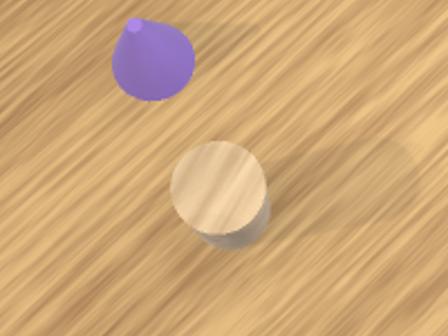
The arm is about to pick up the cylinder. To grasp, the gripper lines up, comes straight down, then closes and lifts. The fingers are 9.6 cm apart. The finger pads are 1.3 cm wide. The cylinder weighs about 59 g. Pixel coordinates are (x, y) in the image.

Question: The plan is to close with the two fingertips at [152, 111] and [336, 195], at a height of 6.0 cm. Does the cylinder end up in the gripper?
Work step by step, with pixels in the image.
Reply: Way in: clear.
The fingers overlap it by 0.7 cm from their tips.
They meet a corner or a slope.
That's too steep for friction to hold.
Answer: No
